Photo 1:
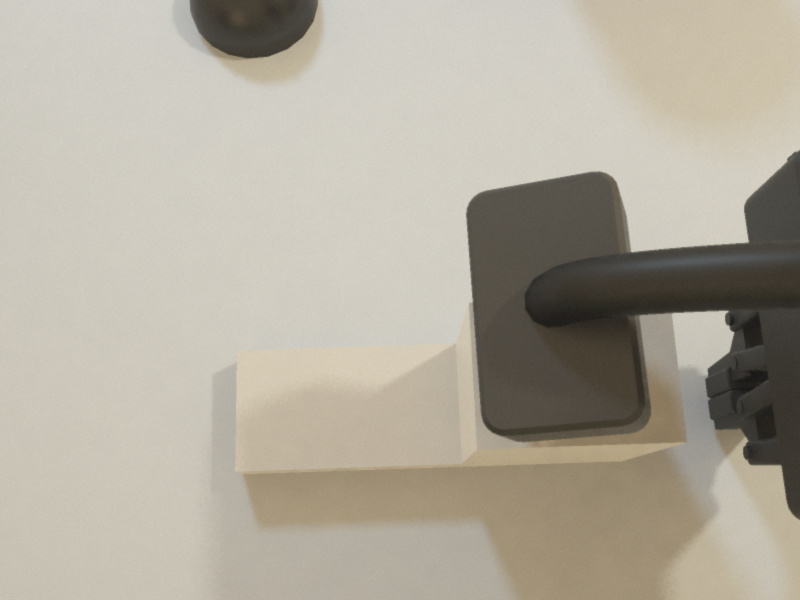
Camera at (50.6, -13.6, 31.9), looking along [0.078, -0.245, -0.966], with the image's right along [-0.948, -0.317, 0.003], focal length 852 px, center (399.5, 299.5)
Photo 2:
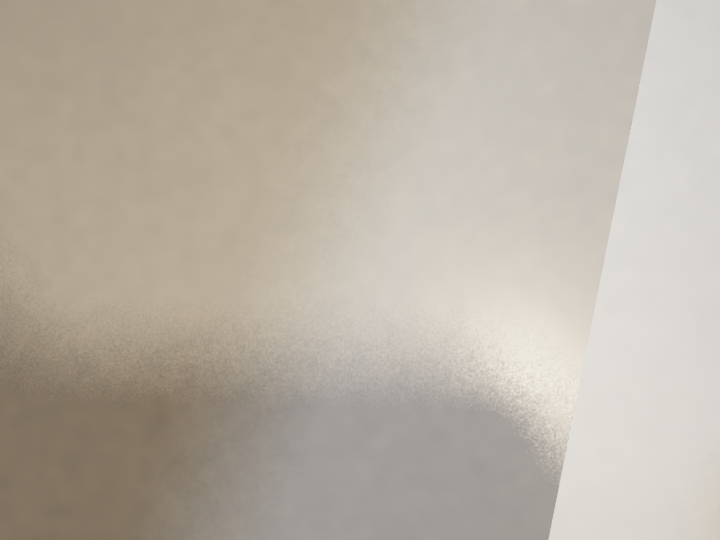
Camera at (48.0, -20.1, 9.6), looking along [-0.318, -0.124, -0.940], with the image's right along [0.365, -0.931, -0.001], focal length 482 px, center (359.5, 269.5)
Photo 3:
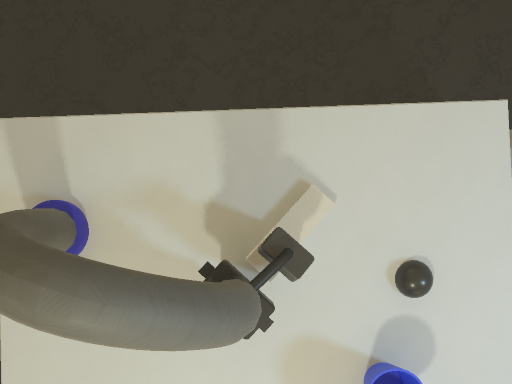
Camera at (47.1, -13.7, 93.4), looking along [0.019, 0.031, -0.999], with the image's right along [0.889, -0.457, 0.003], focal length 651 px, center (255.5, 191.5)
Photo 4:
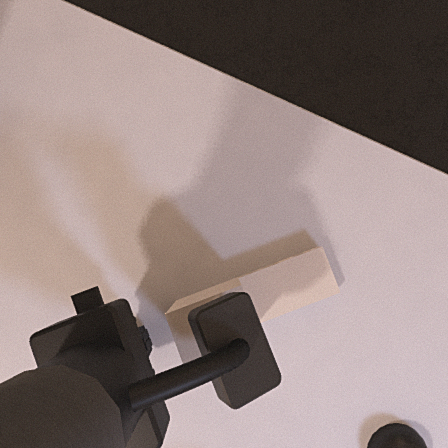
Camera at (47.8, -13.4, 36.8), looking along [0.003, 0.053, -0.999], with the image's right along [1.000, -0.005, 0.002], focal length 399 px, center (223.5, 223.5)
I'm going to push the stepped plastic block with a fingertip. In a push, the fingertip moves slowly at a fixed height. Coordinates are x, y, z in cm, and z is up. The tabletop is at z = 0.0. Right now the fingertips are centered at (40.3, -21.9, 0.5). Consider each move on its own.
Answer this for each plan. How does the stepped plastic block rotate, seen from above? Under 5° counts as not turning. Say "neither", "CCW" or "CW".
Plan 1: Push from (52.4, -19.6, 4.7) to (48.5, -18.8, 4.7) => neither
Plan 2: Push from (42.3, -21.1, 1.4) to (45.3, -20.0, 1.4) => neither
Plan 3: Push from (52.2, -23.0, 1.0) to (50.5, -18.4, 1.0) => CCW
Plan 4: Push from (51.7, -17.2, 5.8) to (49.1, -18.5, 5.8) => neither
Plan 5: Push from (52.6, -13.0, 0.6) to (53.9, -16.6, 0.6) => CW
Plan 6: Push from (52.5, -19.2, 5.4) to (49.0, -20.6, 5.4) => CW
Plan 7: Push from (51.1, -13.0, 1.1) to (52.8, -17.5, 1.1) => CW
